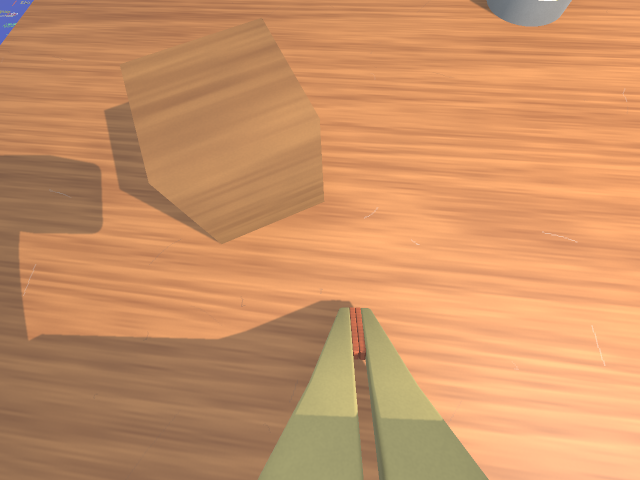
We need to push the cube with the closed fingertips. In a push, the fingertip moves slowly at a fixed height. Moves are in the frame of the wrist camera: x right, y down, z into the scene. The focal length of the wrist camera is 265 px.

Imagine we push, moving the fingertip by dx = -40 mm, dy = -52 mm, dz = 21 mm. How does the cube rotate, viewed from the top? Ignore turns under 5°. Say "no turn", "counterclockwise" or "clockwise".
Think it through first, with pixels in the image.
The push goes from (354, 310) to (272, 199).
In the image, it goes mostly up.
The center of mass is at (239, 144). Projected to the push's height, it's at (252, 172).
The push's line passes through the center of mass.
Pushing up, through the center of mass, slides it with almost no turn.
Answer: no turn

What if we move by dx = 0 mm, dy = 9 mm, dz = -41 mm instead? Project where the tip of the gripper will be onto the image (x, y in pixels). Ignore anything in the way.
(373, 383)
